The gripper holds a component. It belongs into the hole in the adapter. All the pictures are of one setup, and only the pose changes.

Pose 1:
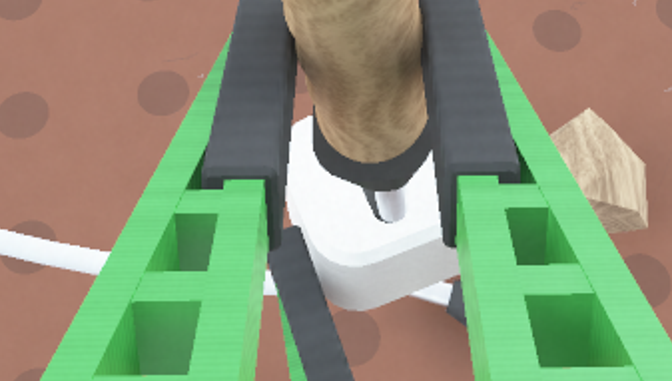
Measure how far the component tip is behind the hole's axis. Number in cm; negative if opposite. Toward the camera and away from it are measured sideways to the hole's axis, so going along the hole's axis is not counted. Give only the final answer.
-0.35

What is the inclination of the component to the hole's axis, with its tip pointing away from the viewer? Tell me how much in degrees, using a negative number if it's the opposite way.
5

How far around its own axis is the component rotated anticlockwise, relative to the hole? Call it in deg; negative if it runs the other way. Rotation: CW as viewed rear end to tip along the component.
-22

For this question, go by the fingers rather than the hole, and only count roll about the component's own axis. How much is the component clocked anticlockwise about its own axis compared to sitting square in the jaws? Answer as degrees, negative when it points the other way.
-1

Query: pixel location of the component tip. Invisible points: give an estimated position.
(393, 197)

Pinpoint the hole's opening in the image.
(384, 195)

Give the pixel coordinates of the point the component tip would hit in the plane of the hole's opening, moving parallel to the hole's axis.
(393, 218)

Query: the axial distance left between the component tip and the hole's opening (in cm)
0.62 cm

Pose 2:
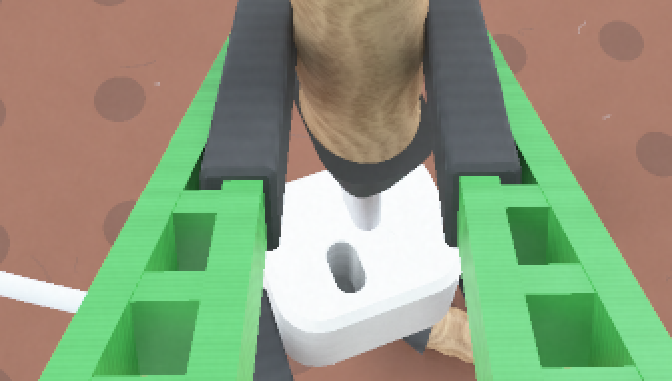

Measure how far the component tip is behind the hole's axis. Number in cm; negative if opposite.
-0.18

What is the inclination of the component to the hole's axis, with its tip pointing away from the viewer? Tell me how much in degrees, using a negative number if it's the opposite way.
1

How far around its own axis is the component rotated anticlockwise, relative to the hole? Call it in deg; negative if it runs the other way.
1

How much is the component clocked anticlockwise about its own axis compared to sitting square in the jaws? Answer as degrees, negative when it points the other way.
22

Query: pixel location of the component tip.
(361, 207)

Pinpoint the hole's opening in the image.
(346, 266)

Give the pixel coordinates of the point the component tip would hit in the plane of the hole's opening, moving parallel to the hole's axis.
(353, 278)

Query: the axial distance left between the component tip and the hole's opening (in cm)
2.45 cm

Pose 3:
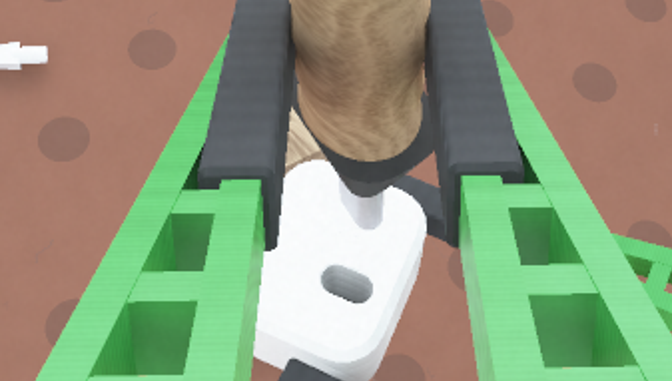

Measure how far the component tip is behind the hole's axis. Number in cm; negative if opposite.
-0.05

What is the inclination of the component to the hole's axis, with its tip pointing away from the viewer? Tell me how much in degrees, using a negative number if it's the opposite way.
0

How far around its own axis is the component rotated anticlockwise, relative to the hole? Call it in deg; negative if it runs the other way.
-34

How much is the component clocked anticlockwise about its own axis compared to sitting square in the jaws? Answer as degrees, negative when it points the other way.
31

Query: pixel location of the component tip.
(361, 207)

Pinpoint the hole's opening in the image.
(347, 283)

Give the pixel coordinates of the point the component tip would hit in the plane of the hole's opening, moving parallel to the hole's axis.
(355, 286)

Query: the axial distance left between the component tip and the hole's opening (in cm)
2.90 cm

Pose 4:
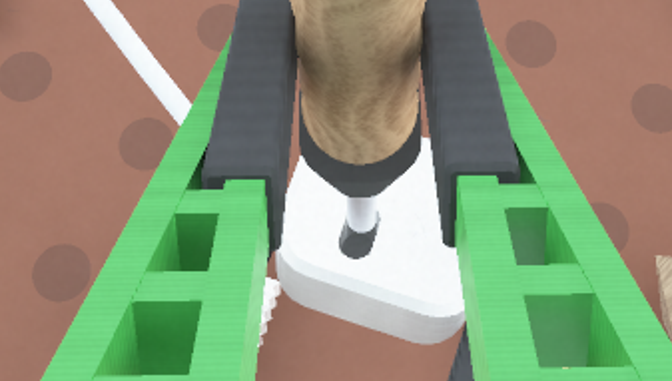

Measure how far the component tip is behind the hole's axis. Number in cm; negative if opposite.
-0.02

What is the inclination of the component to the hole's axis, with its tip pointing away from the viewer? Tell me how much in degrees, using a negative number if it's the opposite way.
-4

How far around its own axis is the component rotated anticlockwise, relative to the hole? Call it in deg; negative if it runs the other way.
18

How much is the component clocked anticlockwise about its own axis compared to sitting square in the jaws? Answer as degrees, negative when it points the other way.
0

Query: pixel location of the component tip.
(361, 207)

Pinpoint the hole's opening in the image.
(359, 229)

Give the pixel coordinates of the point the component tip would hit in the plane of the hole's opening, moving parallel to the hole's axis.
(357, 230)

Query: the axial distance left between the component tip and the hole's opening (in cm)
0.94 cm

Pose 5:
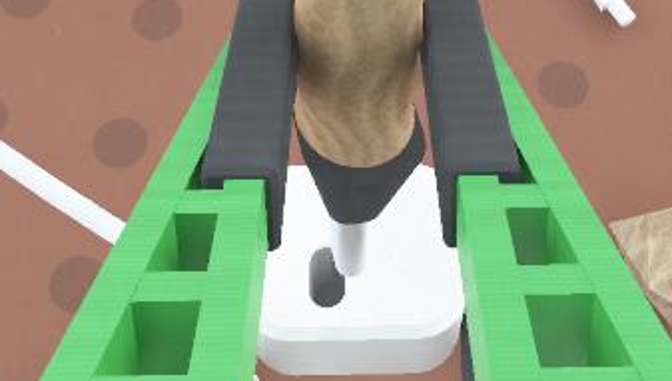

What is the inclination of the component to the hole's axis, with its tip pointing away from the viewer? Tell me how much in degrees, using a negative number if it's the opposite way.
-11

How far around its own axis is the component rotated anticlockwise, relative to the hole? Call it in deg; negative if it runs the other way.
12

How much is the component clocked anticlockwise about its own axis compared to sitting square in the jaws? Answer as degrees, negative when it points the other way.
12

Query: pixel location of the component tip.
(347, 253)

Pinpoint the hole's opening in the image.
(327, 276)

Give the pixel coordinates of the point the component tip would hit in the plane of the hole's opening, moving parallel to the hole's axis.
(348, 275)

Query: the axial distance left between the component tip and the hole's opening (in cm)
0.77 cm

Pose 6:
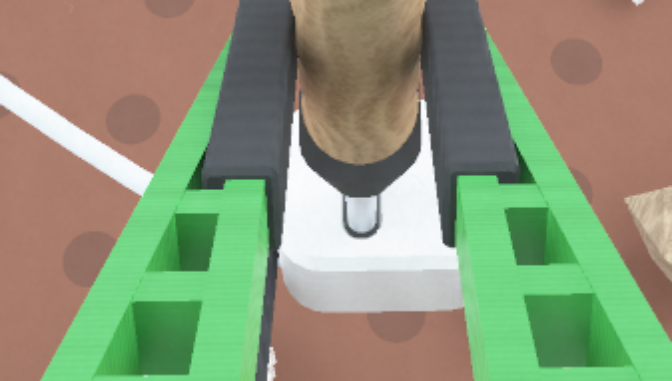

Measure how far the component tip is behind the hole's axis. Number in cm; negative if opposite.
0.00

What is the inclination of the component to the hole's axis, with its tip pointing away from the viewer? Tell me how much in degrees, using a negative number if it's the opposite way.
0

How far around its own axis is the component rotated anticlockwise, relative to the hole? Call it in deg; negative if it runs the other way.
0

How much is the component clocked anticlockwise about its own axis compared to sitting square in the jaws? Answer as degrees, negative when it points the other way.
0

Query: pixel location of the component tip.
(361, 207)

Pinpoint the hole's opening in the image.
(361, 207)

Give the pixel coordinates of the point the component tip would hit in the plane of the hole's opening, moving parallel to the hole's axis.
(361, 207)

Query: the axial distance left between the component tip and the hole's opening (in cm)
0.01 cm

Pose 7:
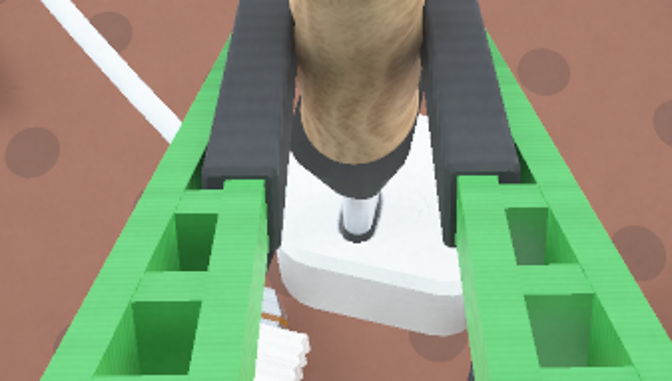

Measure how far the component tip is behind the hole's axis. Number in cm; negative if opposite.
0.03

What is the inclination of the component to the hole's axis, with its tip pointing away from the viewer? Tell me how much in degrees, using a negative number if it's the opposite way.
0

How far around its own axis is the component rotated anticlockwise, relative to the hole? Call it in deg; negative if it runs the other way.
0

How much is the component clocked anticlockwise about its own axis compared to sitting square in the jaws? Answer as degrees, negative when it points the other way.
-14

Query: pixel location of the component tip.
(361, 209)

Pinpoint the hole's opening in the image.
(360, 212)

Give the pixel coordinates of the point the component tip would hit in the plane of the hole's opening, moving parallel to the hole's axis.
(361, 210)

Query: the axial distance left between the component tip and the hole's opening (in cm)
0.02 cm

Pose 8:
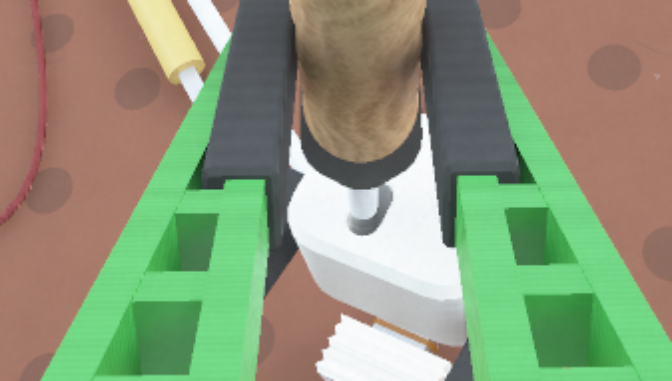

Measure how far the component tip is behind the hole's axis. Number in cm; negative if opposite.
0.02

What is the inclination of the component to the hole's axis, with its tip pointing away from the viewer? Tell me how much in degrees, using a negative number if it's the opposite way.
9

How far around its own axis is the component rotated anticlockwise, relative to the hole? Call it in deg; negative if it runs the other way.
28

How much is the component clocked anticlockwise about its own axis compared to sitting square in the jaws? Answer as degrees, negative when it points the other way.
0

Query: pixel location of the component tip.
(362, 194)

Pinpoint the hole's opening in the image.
(369, 207)

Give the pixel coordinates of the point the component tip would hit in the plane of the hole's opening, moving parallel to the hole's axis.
(367, 207)

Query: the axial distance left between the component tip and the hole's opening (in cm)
0.36 cm
